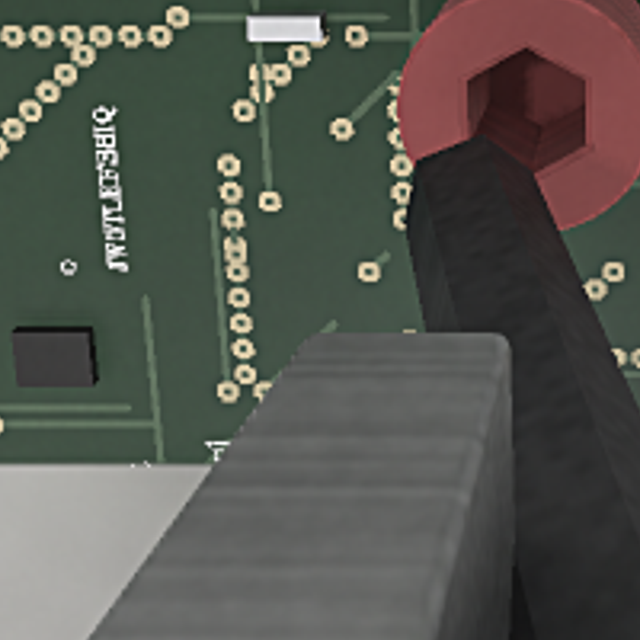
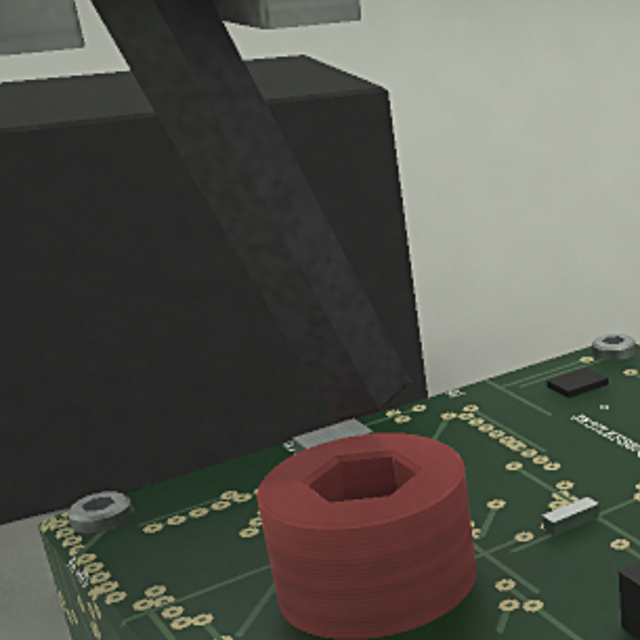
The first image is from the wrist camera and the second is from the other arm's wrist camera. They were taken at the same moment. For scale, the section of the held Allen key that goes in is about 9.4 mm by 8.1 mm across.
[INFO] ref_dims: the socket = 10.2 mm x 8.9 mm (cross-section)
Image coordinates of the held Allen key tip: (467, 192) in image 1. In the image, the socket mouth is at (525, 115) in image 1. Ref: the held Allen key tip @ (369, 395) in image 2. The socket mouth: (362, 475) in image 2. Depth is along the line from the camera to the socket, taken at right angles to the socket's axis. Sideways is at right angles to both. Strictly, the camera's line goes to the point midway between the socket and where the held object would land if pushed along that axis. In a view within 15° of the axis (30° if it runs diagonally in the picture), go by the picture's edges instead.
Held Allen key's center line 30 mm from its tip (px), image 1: (560, 480)
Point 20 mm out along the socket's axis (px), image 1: (484, 234)
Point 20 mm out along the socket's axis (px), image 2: (330, 277)
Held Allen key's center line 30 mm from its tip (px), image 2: (212, 111)
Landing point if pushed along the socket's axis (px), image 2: (378, 452)
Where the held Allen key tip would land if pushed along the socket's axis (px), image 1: (481, 158)

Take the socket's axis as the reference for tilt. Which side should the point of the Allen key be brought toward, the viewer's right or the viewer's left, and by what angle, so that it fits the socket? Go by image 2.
The viewer's left, 18°

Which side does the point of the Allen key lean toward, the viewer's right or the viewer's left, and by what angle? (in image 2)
The viewer's right, 18°

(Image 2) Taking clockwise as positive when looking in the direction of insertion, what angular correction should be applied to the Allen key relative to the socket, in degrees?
-14°

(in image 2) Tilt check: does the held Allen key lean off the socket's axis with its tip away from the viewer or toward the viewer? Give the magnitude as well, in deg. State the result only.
Away, 4°

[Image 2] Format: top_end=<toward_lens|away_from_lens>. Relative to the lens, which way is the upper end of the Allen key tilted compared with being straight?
top_end=toward_lens

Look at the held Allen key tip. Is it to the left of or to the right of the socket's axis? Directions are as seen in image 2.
Right

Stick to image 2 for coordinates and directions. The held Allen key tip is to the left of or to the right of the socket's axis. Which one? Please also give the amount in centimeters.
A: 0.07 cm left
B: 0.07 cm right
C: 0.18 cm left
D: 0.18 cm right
D

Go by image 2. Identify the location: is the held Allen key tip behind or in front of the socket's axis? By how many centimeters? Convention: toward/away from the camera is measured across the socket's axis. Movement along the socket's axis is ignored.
Behind, 0.45 cm
